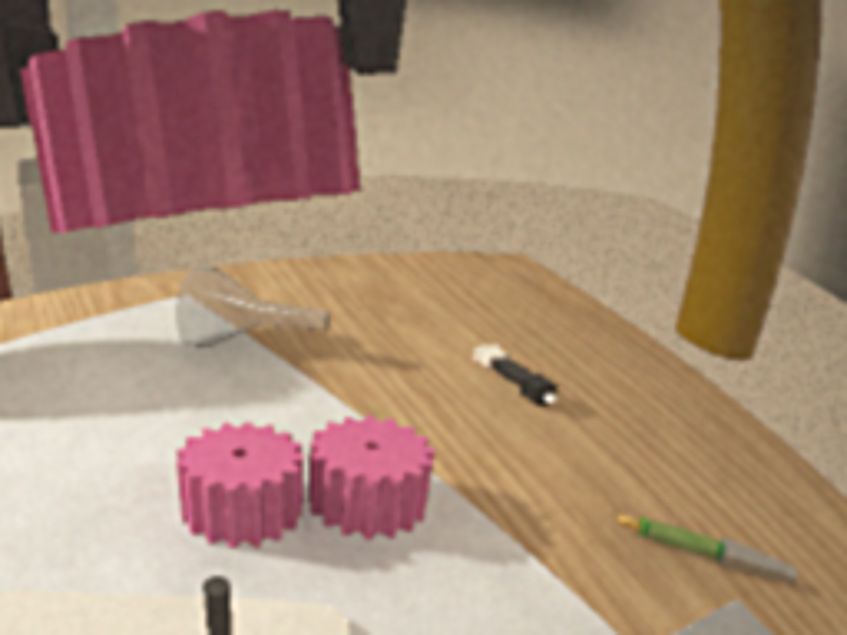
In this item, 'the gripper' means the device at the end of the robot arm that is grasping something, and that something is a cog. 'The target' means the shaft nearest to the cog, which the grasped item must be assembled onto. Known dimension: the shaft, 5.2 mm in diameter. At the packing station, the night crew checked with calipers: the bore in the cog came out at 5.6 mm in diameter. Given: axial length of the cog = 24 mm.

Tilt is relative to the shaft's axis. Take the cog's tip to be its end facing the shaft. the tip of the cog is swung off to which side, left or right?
right
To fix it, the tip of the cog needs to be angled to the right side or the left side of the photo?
It needs to be angled to the left side.
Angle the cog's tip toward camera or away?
away
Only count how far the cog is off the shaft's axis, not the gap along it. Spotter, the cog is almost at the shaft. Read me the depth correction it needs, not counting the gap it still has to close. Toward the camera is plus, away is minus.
+5.9 mm
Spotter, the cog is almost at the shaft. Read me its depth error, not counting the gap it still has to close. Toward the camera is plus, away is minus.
-5.9 mm
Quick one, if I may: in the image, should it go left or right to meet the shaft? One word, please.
left
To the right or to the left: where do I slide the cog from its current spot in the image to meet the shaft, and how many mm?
To the left, 1.6 mm
